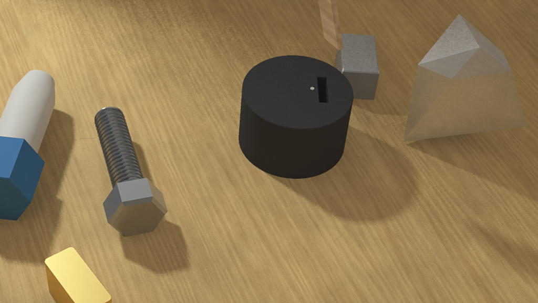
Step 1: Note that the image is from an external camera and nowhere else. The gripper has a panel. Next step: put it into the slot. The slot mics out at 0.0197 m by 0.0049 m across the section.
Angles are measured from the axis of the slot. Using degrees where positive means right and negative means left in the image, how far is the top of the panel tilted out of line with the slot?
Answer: -16°

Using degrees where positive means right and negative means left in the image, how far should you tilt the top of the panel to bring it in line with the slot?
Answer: 16°

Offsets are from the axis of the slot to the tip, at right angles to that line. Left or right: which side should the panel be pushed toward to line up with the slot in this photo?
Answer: left

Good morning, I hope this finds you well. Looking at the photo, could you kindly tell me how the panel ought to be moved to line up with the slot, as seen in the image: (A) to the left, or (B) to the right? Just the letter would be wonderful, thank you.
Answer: A

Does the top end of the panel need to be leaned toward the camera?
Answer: Yes

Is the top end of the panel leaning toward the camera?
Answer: No

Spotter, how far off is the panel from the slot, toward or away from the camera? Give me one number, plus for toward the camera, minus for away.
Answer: +8.0 mm

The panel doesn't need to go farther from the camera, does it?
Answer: Yes, it does.

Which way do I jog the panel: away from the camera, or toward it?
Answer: away

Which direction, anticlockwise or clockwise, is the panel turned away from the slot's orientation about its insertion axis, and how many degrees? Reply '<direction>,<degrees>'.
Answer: anticlockwise,19
